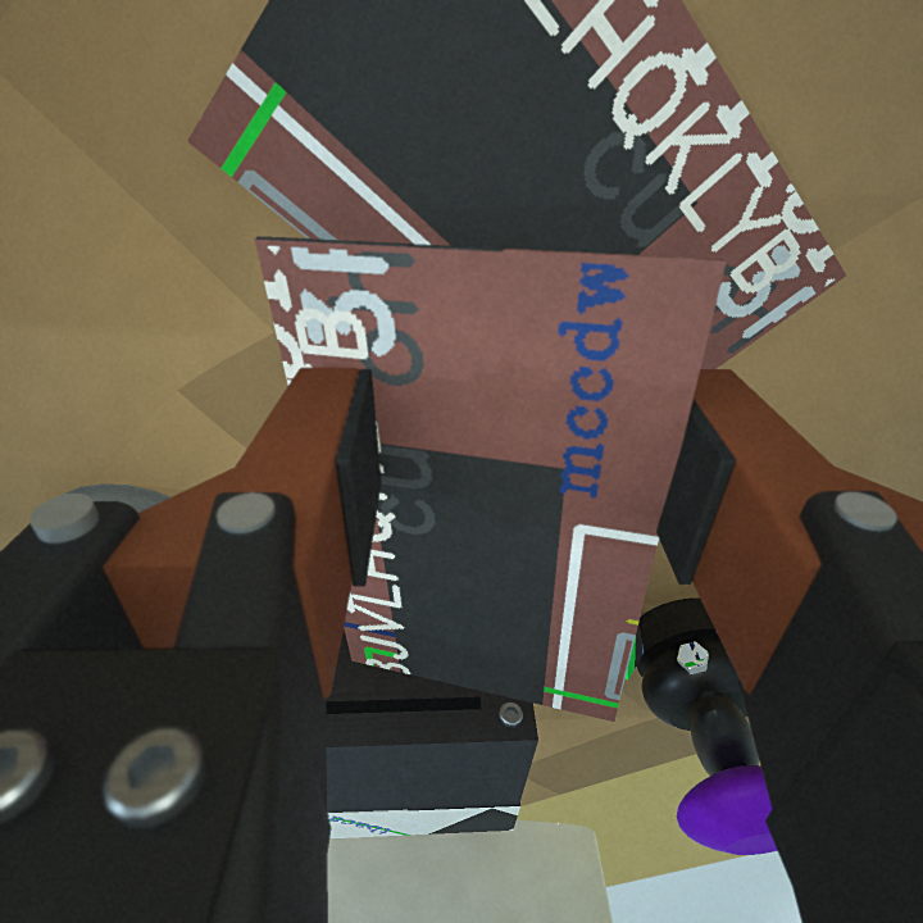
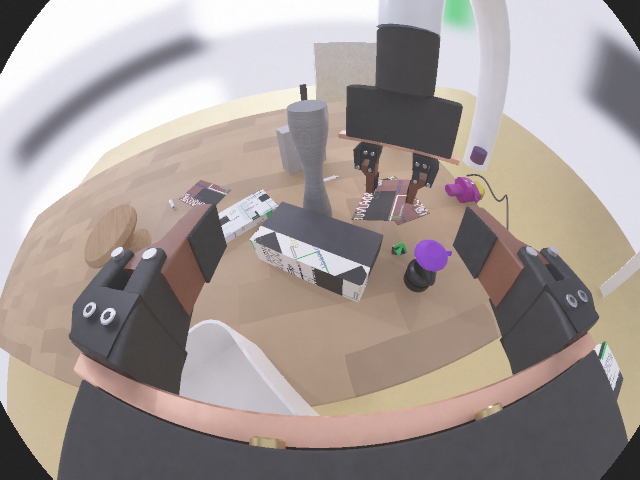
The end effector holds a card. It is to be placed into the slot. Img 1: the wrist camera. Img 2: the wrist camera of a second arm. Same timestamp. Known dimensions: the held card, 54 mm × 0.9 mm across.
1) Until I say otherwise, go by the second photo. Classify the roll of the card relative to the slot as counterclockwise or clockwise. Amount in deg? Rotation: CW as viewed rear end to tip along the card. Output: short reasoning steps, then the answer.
Across its tip, its midline runs from (352,219) to (399,221)
Matched to the slot, that would run from (351,213) to (398,227)
So it's rolled about 18° clockwise
Final answer: clockwise, 18 degrees
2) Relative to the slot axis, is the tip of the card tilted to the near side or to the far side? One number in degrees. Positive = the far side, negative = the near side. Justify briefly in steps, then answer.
Tip at (375,220)
50 mm back along its center line: (384,194)
If it were straight, that would be at (387,192)
The difference has a component of 3.4 px to the far side
At about 0.63 px/mm, that's 3.4 / 0.63 = 5.4 mm
Its rear end leans asin(5.4 / 50) = 6° that way, so its tip points to the near side
Final answer: -6
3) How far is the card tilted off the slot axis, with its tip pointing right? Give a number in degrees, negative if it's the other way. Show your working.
Tip at (375,220)
50 mm back along its center line: (384,194)
If it were straight, that would be at (387,192)
The difference has a component of 1.5 px left
At about 0.84 px/mm, that's 1.5 / 0.84 = 1.8 mm
Its rear end leans asin(1.8 / 50) = 2° that way, so its tip points right
Final answer: 2
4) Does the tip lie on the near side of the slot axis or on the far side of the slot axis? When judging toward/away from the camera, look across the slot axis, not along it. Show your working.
The second photo: tip at (375,220), slot at (345,227)
The first photo: tip at (476,688), slot at (357,706)
Let g be the gap along the axis, d the offset away from the second photo's camera, and s the offset to the right in the second photo
s ≈ 23.5 mm
In the second photo it looks 22.0 mm out along the axis: 0.8 g - 0.61 d + 0.04 s = 22.0
In the first photo it looks -2.5 mm out along the axis: 0.44 g + 0.9 d = -2.5
Solving: g = 17.6 mm, d = -11.4 mm
Final answer: near side
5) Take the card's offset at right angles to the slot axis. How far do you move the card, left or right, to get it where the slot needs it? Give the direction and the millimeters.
23.5 mm left
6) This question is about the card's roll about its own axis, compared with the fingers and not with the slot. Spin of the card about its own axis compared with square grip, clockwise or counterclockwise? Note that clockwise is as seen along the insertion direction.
clockwise
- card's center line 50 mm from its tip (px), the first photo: (473,495)
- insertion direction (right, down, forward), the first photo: [-0.04, 0.75, 0.66]
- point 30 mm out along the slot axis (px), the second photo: (356,209)
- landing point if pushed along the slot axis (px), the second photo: (369,232)
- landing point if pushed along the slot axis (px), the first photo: (472,727)
